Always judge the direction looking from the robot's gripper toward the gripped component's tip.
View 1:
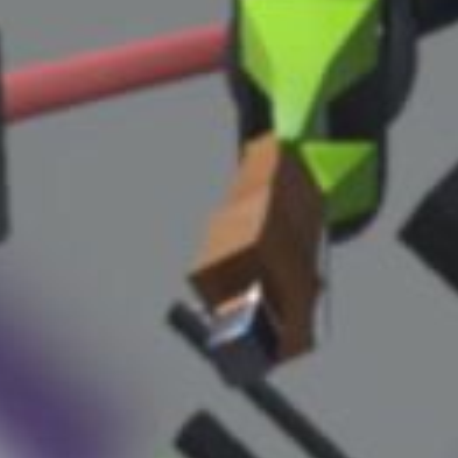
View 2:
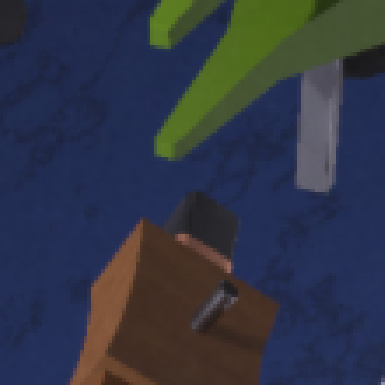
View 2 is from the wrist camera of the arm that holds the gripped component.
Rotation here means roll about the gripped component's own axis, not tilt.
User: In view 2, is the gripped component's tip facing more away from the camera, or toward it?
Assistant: away
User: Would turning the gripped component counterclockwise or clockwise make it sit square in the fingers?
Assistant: counterclockwise
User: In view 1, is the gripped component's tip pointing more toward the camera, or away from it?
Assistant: toward
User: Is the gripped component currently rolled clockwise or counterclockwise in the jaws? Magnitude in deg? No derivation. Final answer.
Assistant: clockwise, 27°
